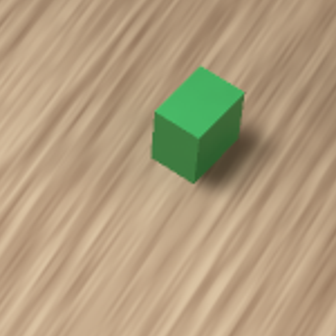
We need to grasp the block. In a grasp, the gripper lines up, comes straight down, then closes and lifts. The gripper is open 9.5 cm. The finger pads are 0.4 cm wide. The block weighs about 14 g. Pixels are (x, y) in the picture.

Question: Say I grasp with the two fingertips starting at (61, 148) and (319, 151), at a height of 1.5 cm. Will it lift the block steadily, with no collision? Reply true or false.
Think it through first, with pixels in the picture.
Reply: Way in: clear.
The fingers overlap it by 1.2 cm from their tips.
They meet a corner or a slope.
That's too steep for friction to hold.
Answer: false
